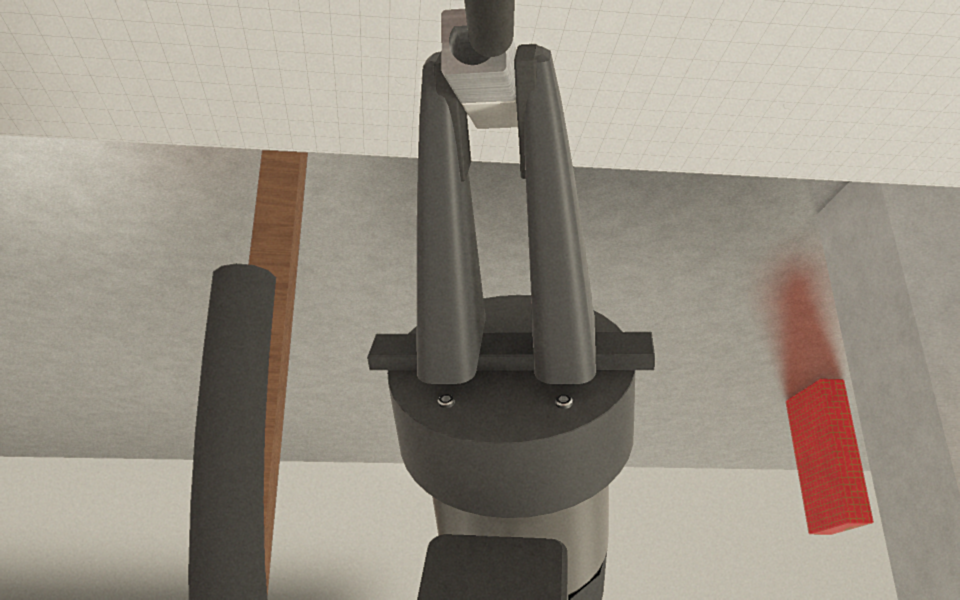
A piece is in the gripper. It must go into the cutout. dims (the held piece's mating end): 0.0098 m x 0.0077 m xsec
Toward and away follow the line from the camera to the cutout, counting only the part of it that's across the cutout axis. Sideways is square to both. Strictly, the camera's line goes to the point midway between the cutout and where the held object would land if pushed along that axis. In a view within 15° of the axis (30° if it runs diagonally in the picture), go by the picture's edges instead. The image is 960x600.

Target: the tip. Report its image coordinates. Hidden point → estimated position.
(491, 34)
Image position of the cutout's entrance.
(473, 40)
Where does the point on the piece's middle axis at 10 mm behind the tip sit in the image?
(490, 17)
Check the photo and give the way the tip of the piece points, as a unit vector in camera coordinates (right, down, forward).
[0.04, 0.01, 1.00]
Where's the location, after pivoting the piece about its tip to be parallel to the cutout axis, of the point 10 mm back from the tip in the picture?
(485, 17)
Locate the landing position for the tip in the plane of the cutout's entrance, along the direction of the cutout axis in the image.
(492, 38)
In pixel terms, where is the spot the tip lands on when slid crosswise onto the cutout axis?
(471, 36)
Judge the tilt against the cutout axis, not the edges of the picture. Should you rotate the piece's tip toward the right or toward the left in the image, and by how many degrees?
Toward the right, 5°
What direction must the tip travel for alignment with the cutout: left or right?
Left
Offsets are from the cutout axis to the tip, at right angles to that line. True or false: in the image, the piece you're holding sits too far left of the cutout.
False
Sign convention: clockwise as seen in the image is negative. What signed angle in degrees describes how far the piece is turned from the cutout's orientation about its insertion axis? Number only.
-15
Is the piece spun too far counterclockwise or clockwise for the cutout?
Clockwise
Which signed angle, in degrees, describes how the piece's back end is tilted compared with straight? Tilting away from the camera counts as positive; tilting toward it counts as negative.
-2°
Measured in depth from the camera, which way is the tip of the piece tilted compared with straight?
Away from the camera
